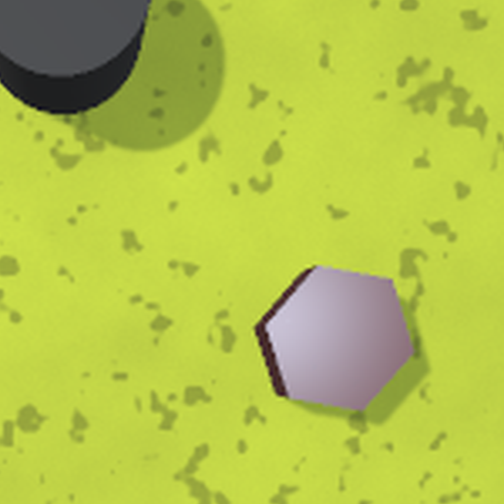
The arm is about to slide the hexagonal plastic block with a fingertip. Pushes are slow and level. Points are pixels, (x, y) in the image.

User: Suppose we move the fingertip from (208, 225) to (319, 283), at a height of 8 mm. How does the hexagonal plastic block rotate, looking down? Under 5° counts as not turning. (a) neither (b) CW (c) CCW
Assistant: b

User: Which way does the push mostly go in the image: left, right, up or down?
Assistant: right
